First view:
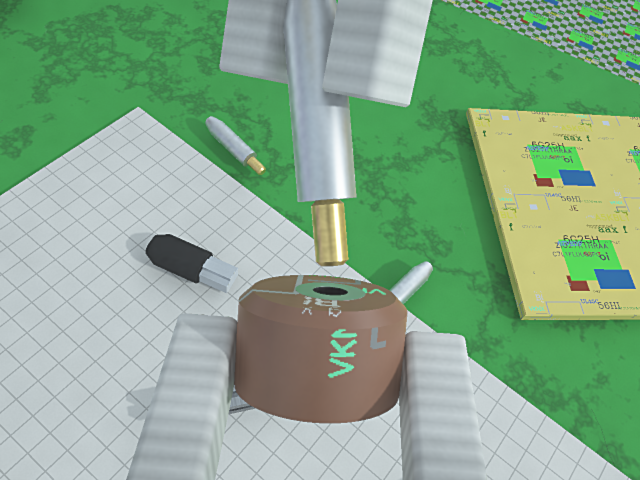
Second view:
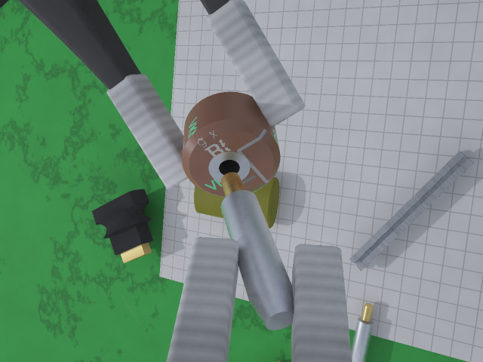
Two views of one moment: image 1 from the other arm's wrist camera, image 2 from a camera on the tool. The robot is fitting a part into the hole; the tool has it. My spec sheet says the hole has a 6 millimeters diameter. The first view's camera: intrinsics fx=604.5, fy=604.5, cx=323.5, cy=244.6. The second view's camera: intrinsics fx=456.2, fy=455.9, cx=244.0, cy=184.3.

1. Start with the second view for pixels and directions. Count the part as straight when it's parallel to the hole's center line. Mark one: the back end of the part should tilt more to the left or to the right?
left
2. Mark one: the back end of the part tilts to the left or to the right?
right
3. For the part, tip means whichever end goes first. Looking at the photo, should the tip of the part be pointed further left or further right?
It should be pointed further right.
